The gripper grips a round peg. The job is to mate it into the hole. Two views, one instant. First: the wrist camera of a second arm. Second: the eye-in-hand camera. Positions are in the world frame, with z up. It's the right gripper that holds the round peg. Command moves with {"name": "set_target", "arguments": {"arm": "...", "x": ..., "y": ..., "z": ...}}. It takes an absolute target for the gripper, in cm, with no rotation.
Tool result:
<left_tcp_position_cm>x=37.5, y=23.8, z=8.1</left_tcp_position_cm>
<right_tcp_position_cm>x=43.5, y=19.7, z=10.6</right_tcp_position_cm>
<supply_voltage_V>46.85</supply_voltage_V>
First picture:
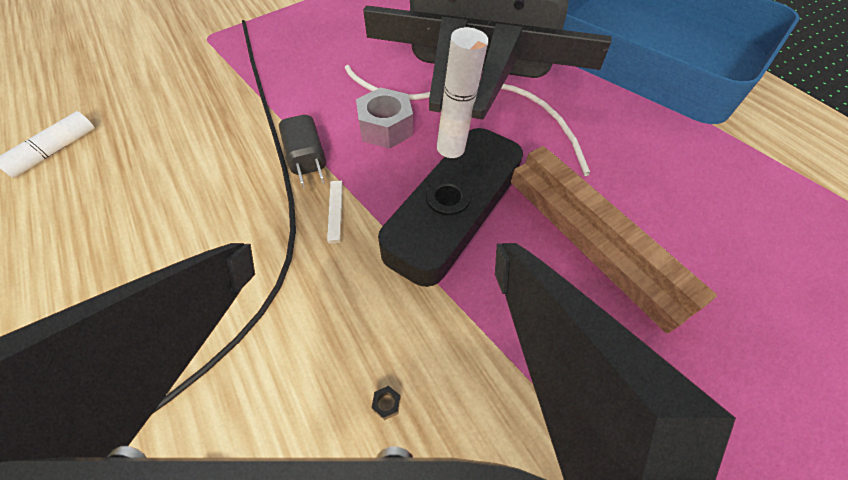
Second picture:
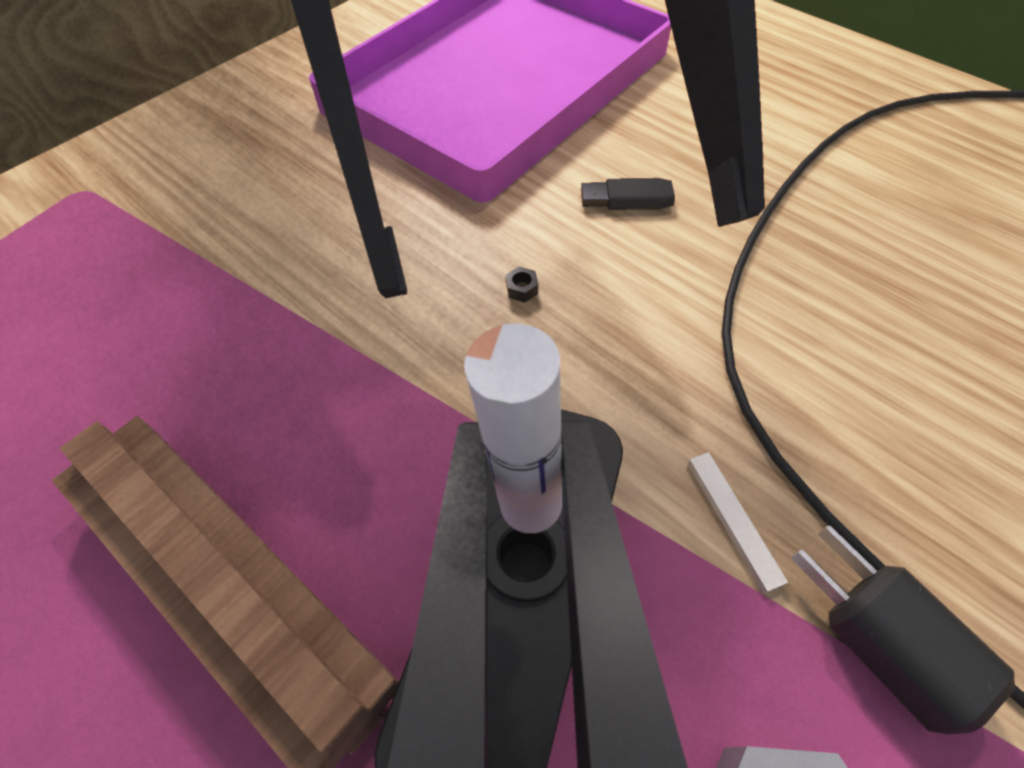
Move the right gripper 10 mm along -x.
{"name": "set_target", "arguments": {"arm": "right", "x": 42.5, "y": 19.7, "z": 10.6}}
